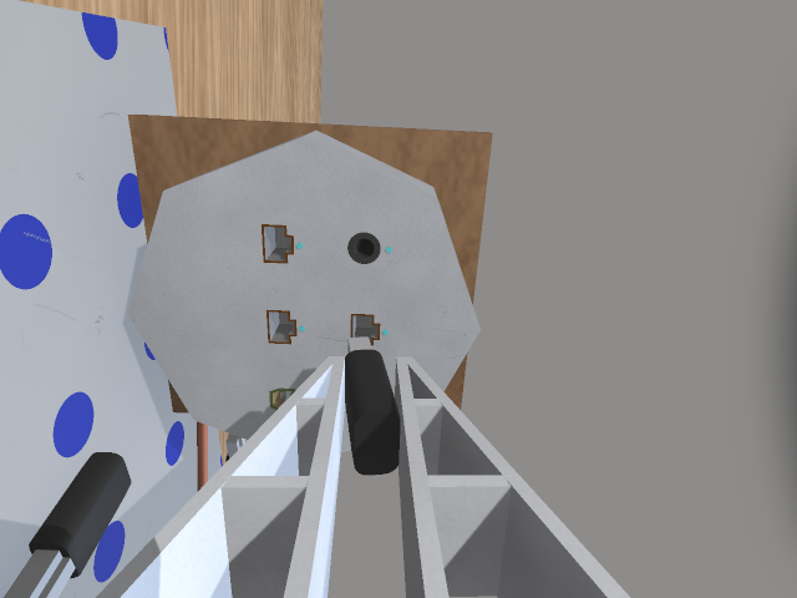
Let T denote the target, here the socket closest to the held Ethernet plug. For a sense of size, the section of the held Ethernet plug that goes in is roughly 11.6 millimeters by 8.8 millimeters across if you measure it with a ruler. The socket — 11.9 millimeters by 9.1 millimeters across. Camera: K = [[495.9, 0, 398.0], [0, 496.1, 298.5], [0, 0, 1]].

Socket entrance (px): [362, 330]
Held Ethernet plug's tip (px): [358, 353]
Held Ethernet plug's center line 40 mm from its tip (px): [373, 425]
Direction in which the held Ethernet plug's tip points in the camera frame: [-0.17, -0.36, 0.92]
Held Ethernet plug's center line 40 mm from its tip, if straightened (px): [346, 430]
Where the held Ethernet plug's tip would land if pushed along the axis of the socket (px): [362, 327]
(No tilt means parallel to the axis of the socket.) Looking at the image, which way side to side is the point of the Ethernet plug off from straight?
Left
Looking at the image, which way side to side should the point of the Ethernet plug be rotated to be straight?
Right
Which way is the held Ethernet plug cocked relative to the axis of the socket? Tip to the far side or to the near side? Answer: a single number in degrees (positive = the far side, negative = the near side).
+3
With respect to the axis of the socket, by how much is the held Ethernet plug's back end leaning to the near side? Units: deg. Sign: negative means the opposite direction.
+3
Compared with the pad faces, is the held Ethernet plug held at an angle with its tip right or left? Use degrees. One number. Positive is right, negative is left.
-7
